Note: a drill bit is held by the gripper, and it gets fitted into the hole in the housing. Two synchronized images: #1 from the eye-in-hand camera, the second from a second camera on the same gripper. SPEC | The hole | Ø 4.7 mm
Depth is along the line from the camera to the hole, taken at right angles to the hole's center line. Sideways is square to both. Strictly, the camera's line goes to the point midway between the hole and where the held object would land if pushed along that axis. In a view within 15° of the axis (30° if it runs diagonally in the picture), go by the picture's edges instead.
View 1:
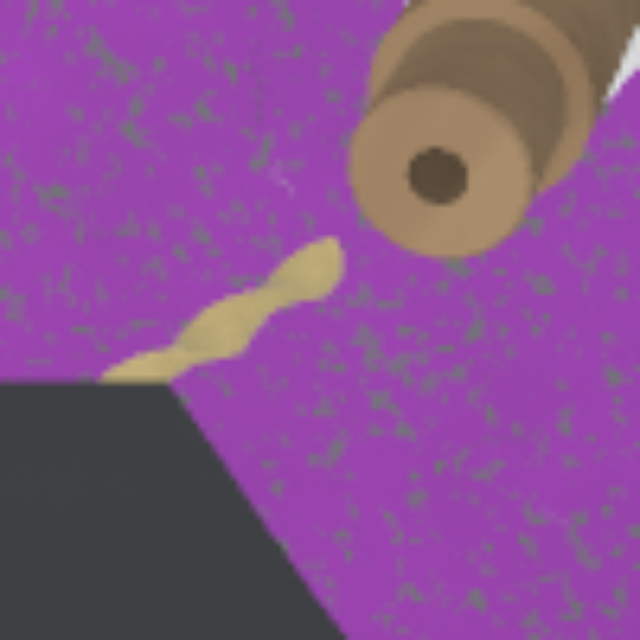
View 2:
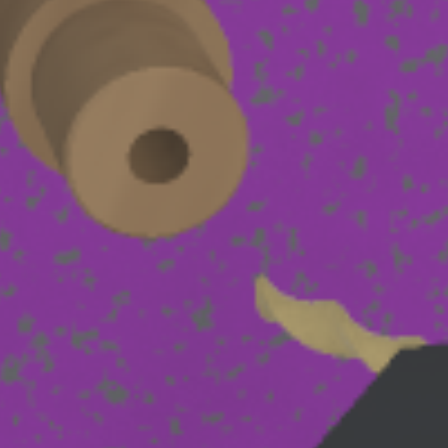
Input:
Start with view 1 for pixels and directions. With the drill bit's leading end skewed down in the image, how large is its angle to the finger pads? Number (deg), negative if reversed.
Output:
-3
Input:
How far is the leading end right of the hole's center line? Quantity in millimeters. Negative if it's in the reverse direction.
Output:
-3.5
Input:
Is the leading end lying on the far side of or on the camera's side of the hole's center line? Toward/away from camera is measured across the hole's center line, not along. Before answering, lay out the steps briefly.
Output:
View 1: leading end at (333, 259), hole at (437, 176)
View 2: leading end at (264, 298), hole at (158, 156)
Let g be the gap along the axis, d the offset away from view 1's camera, and s the offset to the right in view 1
s ≈ -3.5 mm
In view 1 it looks 8.2 mm out along the axis: 0.47 g + 0.88 d + 0.02 s = 8.2
In view 2 it looks 12.0 mm out along the axis: 0.47 g - 0.7 d - 0.54 s = 12.0
Solving: g = 19.8 mm, d = -1.2 mm
Answer: camera's side
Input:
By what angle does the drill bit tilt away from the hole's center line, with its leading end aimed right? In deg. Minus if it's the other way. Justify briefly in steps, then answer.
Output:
Leading end at (333, 259)
10 mm back along its center line: (236, 322)
If it were straight, that would be at (292, 329)
The difference has a component of 52.7 px left
At about 15.56 px/mm, that's 52.7 / 15.56 = 3.4 mm
Its tail end leans asin(3.4 / 10) = 20° that way, so its leading end points right
Answer: +20
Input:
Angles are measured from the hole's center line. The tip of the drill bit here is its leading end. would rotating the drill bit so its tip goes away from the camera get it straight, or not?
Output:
yes
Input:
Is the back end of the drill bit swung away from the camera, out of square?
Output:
Yes
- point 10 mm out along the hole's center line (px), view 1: (405, 235)
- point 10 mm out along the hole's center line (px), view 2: (189, 214)
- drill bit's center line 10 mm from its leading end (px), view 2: (354, 338)
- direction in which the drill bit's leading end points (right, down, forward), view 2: [-0.66, -0.29, 0.70]
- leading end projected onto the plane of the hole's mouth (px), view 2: (199, 177)
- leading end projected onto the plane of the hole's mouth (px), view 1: (404, 140)
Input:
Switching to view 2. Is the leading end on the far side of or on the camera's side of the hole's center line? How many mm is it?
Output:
far side, 3.2 mm
